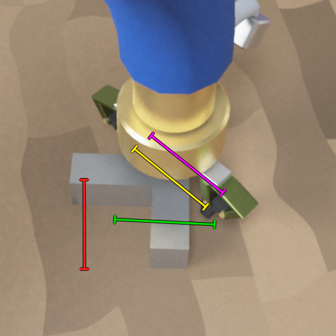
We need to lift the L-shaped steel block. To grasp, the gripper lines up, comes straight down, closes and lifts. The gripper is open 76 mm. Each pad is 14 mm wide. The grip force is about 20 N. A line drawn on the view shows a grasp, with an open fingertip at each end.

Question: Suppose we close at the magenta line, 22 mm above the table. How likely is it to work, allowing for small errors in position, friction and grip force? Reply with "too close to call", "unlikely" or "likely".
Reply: unlikely
